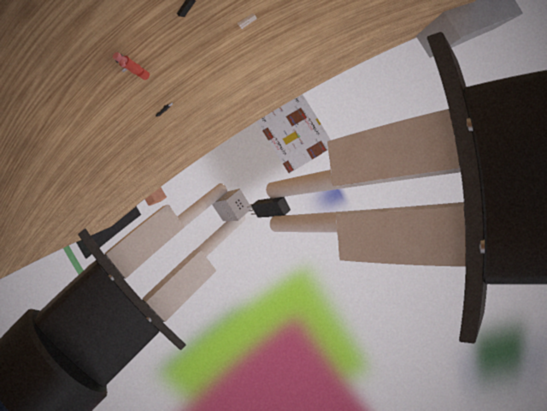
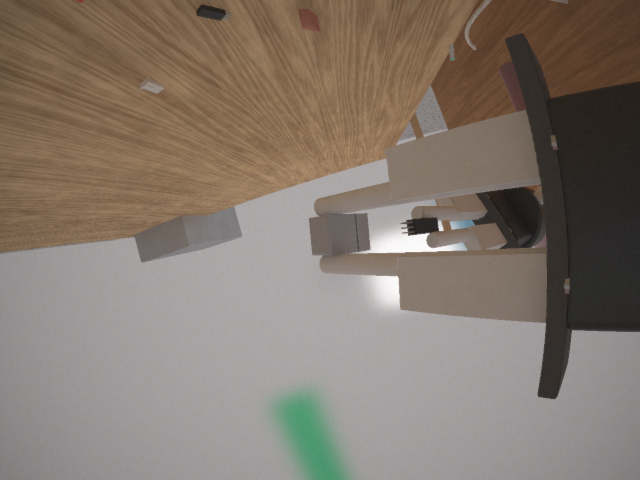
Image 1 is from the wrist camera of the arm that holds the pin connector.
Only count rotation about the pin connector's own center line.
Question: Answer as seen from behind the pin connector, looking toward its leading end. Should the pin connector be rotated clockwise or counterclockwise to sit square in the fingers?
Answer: Clockwise
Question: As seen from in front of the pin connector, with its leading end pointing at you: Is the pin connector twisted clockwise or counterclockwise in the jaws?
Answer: Clockwise
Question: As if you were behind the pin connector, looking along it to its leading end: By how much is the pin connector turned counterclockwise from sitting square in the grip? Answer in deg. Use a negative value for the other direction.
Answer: +28
